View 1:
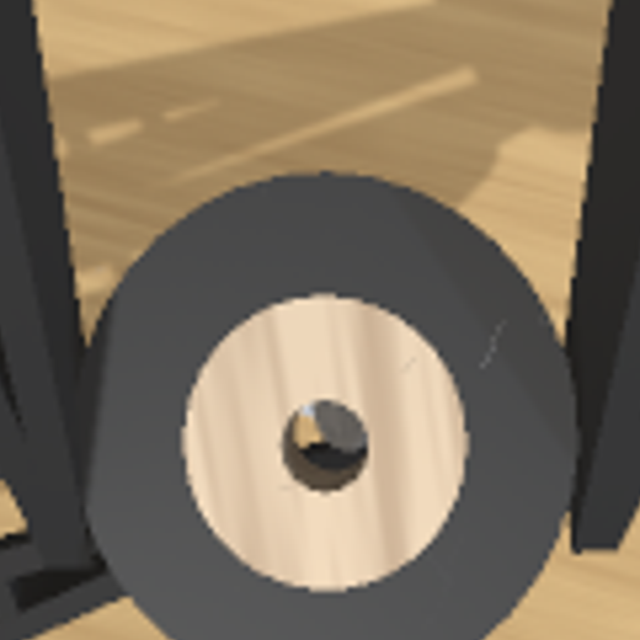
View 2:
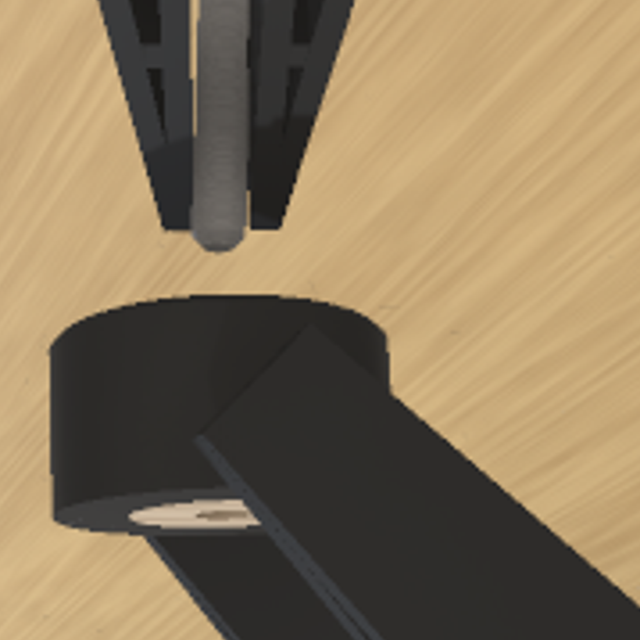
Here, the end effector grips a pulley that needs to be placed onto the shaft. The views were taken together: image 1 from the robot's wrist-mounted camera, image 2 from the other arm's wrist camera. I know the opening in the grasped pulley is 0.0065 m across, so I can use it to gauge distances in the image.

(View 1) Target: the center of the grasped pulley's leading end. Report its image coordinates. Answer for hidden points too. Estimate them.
x=334, y=431

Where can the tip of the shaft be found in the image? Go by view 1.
x=349, y=416

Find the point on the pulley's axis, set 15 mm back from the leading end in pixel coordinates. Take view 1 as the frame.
x=327, y=443

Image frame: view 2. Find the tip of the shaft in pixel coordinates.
x=217, y=248

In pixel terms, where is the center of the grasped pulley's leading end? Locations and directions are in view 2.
x=219, y=344

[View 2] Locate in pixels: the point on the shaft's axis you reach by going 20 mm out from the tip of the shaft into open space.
x=212, y=423

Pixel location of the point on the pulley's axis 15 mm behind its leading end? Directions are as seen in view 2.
x=223, y=478

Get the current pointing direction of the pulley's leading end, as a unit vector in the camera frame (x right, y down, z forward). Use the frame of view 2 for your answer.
[-0.04, -0.99, 0.14]

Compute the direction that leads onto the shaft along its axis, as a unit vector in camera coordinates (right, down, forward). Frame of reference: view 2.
[0.03, -1.00, 0.09]

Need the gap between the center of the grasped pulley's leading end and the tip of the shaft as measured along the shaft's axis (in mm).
11 mm

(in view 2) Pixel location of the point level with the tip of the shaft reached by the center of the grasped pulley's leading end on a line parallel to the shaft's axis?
x=221, y=243

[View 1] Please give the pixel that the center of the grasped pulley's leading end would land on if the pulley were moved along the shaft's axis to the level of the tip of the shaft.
x=330, y=417

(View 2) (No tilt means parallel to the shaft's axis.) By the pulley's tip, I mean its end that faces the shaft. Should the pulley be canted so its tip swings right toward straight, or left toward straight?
Right

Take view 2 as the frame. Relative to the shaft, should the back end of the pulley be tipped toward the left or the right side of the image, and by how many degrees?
Toward the left side, 4 degrees

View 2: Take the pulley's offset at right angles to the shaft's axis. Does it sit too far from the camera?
No.

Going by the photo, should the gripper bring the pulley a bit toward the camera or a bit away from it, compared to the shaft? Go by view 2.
A bit away from the camera, 2 mm.

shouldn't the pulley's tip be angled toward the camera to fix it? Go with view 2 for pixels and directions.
yes

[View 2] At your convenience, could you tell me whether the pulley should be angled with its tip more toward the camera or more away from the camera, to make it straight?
Toward
